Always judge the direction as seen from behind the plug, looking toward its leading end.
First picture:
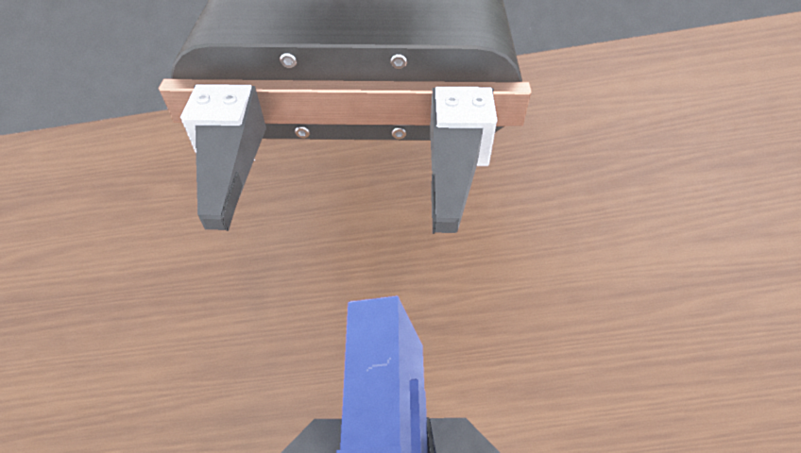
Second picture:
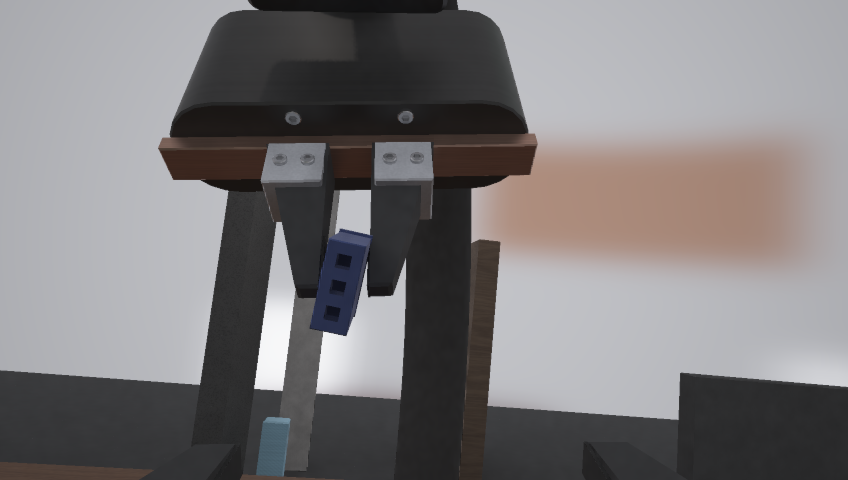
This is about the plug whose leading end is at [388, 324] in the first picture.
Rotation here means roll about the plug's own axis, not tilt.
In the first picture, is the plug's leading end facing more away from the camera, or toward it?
away
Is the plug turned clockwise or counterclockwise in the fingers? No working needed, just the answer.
counterclockwise
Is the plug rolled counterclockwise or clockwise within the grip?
counterclockwise
